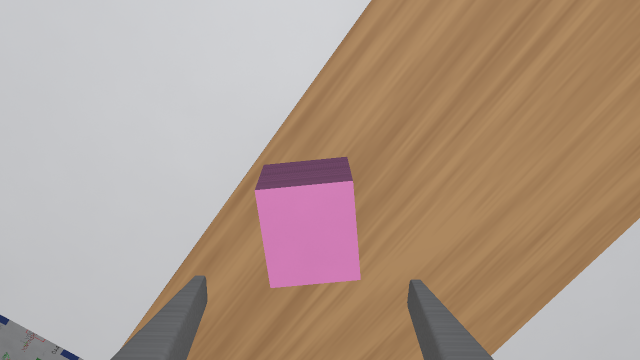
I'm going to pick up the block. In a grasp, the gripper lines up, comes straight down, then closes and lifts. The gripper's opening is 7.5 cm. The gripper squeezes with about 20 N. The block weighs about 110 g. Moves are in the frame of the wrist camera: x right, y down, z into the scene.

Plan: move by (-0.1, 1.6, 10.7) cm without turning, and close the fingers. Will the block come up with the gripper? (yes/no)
no

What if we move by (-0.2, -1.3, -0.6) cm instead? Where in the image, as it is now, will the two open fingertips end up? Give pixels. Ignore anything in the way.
(197, 256) and (406, 260)

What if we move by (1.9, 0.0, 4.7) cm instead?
(272, 263) and (427, 266)

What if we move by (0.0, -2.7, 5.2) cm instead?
(235, 206) and (387, 209)

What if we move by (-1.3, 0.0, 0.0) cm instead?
(170, 288) and (372, 291)
